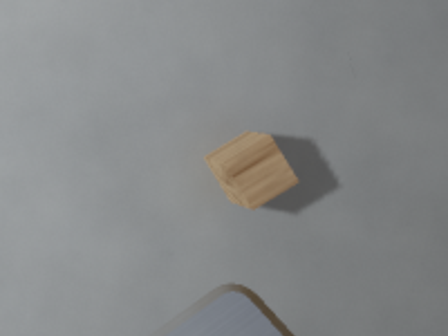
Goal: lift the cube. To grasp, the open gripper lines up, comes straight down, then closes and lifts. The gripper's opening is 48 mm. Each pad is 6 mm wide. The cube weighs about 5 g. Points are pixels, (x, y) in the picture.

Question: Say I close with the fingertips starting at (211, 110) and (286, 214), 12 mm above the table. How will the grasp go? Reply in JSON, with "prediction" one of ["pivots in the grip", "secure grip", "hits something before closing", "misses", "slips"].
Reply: {"prediction": "secure grip"}
